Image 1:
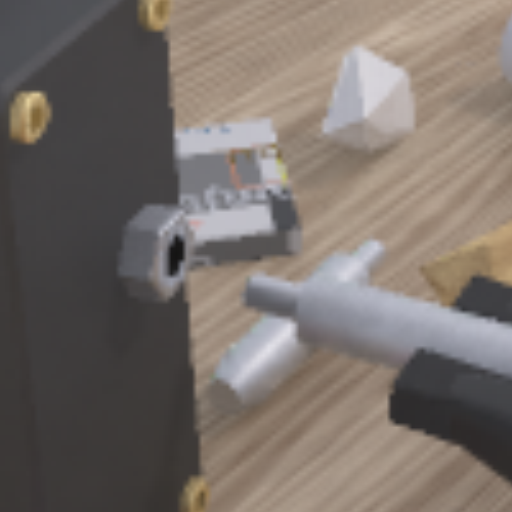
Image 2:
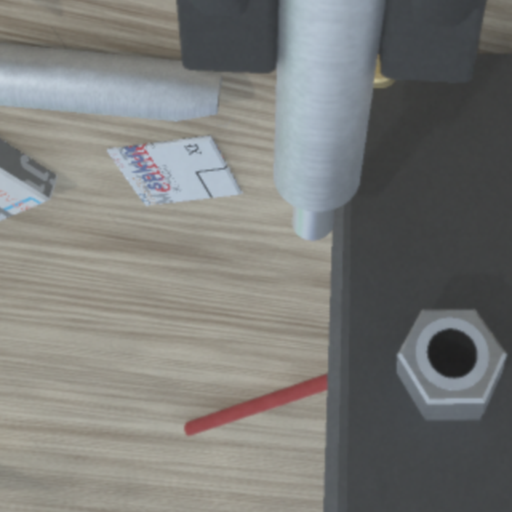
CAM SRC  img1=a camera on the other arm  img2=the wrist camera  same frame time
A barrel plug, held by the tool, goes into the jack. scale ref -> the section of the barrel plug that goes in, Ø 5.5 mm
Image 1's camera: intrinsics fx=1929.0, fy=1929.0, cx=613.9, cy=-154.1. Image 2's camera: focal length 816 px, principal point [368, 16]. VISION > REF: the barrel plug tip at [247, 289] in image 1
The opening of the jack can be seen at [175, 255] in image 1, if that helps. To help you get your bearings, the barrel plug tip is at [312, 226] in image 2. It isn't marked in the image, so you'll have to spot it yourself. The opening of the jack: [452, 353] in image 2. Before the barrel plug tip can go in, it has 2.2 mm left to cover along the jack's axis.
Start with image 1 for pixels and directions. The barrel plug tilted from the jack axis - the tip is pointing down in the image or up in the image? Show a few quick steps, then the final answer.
Tip at [247, 289]
30 mm back along its center line: [423, 339]
If it were straight, that would be at [431, 319]
The difference has a component of 21.5 px down in the image
At about 6.89 px/mm, that's 21.5 / 6.89 = 3.1 mm
Its rear end leans asin(3.1 / 30) = 6° that way, so its tip points up in the image
=> up
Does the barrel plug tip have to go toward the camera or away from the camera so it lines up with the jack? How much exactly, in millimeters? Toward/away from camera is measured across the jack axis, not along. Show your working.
Image 1: tip at [247, 289], jack at [175, 255]
Image 2: tip at [312, 226], jack at [452, 353]
Let g be the gap along the axis, d the offset away from image 1's camera, and s the offset downward in image 1
s ≈ 3.1 mm
In image 1 it looks 11.9 mm out along the axis: 0.91 g + 0.42 d = 11.9
In image 2 it looks -20.7 mm across the axis (right is positive): -0.92 d + 0.39 s = -20.7
Solving: g = 2.1 mm, d = 23.8 mm
=> 23.8 mm toward
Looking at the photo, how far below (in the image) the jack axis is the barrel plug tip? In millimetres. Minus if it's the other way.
3.1
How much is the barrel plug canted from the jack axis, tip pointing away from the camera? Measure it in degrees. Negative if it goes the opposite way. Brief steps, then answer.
If it were straight, the barrel plug would be seen about 68° from end-on
It's seen about 65° from end-on
Its rear end leans 68 - 65 = 3° toward the camera, so its tip points away from the camera
=> 3
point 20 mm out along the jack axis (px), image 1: [304, 276]
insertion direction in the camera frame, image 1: [-0.97, -0.09, 0.23]
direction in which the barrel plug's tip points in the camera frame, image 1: [-0.93, -0.18, 0.31]
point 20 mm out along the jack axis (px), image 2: [463, 271]
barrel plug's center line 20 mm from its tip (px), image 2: [321, 128]
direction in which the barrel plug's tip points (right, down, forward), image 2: [-0.10, 0.75, 0.66]
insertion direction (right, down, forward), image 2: [0.01, 0.71, 0.70]
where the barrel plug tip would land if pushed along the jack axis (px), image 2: [313, 234]
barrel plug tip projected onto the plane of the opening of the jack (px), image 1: [234, 287]
